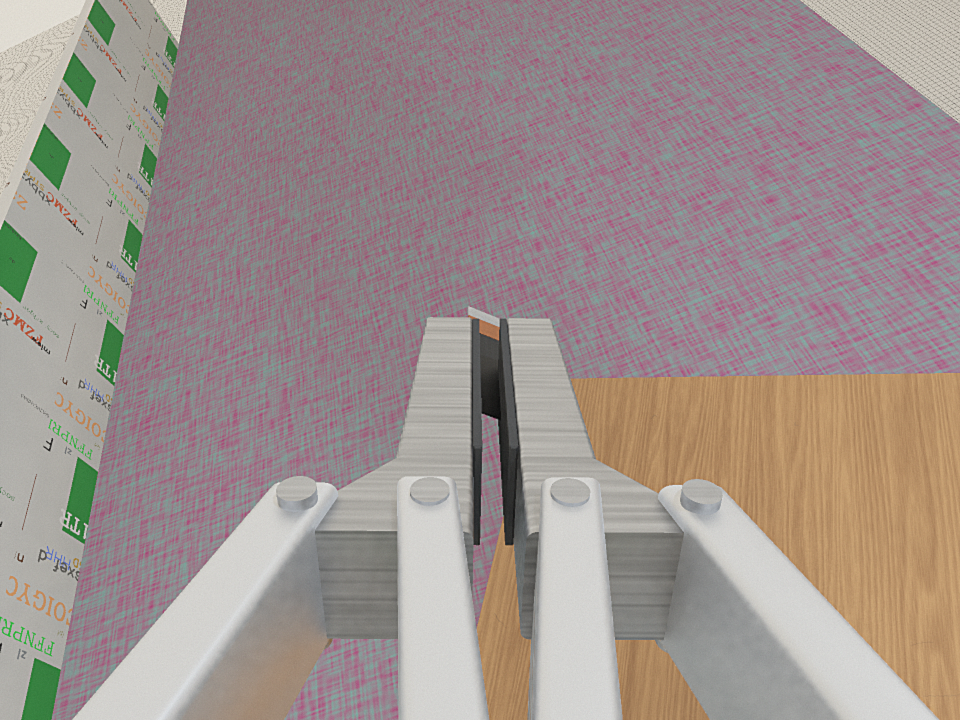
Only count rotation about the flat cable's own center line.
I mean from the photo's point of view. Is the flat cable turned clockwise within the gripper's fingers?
yes
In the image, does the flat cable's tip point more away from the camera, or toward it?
away
